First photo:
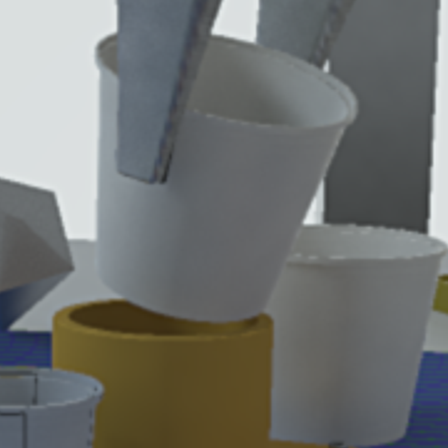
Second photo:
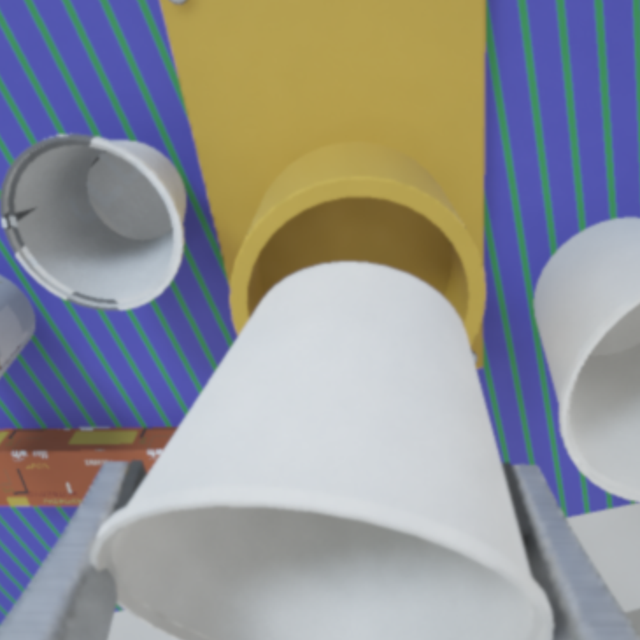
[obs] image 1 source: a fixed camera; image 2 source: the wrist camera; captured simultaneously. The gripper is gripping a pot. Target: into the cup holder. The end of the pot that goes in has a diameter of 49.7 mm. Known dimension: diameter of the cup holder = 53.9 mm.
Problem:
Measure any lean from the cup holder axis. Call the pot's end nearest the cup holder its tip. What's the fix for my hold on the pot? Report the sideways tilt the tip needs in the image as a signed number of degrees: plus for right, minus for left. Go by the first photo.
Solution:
10°

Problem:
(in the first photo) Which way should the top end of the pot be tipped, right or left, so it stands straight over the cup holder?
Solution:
It should be tipped left.

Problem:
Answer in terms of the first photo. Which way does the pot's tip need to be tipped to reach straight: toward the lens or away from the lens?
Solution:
Toward the lens, by 14°.

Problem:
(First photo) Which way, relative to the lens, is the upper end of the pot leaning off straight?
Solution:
Toward the lens

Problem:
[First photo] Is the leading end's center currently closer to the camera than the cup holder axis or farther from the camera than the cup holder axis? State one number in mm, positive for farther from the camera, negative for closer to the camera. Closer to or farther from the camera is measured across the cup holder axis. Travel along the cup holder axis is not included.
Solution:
-2.6

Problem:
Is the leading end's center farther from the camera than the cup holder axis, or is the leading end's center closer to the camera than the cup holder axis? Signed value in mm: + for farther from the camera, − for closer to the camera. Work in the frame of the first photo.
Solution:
-2.6

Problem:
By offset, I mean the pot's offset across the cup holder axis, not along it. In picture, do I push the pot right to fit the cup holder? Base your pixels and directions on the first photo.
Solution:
No

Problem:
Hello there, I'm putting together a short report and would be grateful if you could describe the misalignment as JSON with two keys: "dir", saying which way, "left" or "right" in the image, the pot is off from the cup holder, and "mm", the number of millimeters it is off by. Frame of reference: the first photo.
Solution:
{"dir": "right", "mm": 5.1}
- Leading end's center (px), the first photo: (183, 281)
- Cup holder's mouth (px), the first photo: (164, 317)
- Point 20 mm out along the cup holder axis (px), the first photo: (165, 246)
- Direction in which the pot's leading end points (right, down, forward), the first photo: [-0.24, 0.87, 0.43]
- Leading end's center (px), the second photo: (357, 350)
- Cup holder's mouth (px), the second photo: (357, 307)
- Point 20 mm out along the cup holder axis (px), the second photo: (359, 348)
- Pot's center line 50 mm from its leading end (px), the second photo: (324, 552)
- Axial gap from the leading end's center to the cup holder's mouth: 10.8 mm
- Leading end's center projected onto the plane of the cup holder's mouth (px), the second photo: (356, 328)
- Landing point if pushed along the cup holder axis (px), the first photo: (182, 319)

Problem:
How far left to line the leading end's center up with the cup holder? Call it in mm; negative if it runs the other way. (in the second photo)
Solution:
-0.4
